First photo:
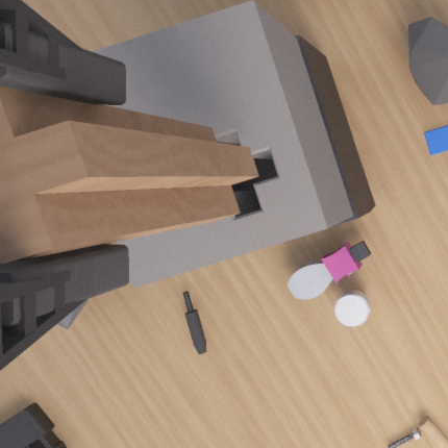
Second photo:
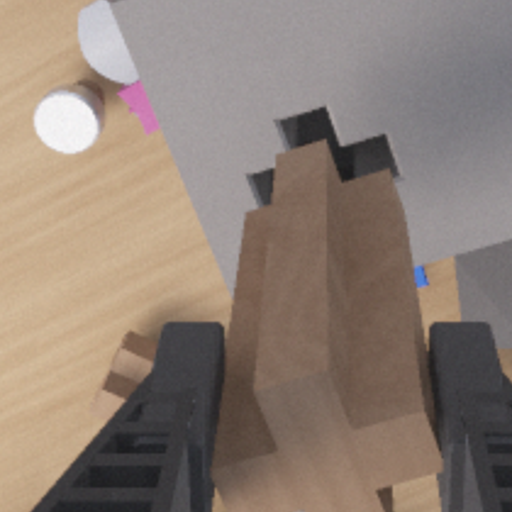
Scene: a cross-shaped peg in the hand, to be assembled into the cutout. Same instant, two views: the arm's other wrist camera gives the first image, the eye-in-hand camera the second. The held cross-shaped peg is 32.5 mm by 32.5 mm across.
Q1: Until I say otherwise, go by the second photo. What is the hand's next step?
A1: It's lined up and straight, so push it straight in.
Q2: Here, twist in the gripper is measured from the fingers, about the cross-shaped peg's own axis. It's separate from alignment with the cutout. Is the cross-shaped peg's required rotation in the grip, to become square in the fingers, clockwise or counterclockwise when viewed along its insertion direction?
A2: Clockwise
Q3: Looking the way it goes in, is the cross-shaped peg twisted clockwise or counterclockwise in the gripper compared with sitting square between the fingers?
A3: It's twisted counterclockwise in the gripper.
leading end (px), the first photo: (211, 175)
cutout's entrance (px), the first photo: (234, 174)
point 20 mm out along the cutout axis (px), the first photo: (208, 175)
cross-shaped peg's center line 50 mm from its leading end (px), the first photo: (109, 174)
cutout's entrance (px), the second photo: (325, 177)
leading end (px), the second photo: (325, 212)
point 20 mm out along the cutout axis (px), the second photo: (325, 218)
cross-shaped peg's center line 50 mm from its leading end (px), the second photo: (326, 351)
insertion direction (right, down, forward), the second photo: [0.00, -0.32, 0.95]
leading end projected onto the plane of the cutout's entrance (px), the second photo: (325, 176)
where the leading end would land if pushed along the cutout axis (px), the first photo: (234, 174)
